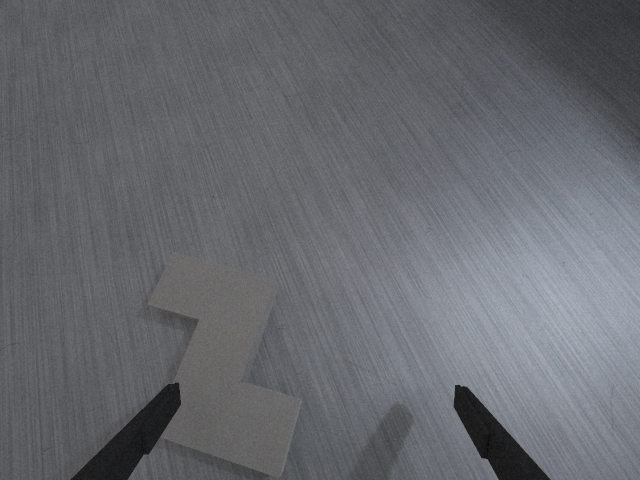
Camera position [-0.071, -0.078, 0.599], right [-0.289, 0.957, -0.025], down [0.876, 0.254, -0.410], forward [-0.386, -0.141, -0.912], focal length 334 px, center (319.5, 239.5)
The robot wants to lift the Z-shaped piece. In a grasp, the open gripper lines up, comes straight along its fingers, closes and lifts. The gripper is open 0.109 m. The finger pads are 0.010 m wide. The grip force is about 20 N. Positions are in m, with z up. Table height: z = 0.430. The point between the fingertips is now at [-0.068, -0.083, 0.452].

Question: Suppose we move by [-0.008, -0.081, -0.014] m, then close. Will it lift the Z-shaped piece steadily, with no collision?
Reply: Yes.
